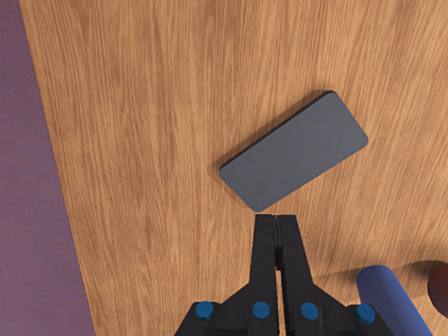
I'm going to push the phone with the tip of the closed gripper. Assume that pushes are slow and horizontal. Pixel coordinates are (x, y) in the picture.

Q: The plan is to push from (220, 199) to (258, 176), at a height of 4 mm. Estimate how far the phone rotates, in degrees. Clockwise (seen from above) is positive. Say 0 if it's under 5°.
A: 0
